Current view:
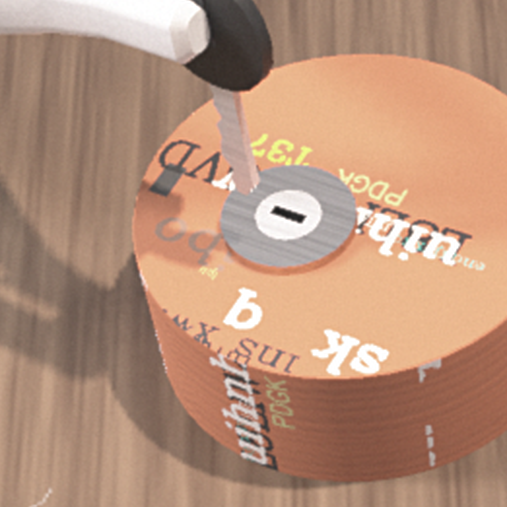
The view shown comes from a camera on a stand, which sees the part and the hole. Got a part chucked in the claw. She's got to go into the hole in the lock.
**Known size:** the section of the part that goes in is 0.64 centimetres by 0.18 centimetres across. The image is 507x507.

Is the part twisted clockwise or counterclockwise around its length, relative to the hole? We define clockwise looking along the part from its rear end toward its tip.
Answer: Clockwise

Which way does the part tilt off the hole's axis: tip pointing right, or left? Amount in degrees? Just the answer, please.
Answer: 1° right

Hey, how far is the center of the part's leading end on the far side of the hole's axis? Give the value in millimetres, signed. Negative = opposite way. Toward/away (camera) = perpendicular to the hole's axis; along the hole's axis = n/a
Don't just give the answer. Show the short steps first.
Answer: Tip at (246,190), hole at (288,214)
Gap along the axis ≈ 12.0 mm
Pushed straight in, it lands at (254,233)
Its miss has a component of 12.9 px closer to the camera
Scale that way ≈ 3.95 px/mm
Offset = 12.9 / 3.95 = 3.3 mm
Answer: -3.3

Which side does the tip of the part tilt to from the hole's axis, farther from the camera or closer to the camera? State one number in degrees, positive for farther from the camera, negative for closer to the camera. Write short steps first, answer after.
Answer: Tip at (246,190)
30 mm back along its center line: (216,64)
If it were straight, that would be at (222,74)
The difference has a component of 11.5 px farther from the camera
At about 4.05 px/mm, that's 11.5 / 4.05 = 2.8 mm
Its rear end leans asin(2.8 / 30) = 5° that way, so its tip points closer to the camera
Answer: -5
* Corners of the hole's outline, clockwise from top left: (275,205), (307,215), (301,224), (269,213)
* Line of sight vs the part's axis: 49°
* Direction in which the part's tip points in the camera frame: [0.05, 0.67, 0.74]
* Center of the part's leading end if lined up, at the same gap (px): (280,171)
